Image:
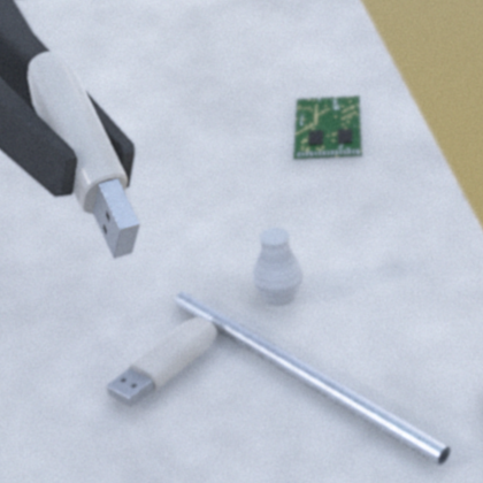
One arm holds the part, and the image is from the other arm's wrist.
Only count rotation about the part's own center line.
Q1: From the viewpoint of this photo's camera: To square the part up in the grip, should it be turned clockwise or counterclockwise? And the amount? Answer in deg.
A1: Clockwise, 14.0°
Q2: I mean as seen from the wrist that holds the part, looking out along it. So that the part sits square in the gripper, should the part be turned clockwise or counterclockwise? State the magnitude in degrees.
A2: Counterclockwise, 14.0°
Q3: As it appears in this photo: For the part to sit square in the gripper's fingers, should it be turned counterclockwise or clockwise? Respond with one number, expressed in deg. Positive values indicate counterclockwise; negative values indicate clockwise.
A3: -14.0
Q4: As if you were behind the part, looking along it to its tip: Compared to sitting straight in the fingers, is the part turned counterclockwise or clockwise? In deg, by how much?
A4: Clockwise, 14.0°
